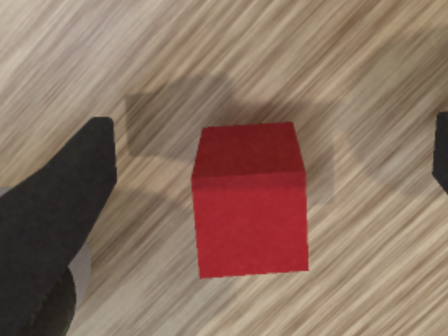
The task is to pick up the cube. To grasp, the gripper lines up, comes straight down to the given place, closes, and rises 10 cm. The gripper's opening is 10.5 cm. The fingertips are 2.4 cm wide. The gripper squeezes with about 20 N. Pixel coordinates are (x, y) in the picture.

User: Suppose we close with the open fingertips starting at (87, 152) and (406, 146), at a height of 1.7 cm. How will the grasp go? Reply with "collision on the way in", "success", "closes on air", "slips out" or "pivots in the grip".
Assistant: success
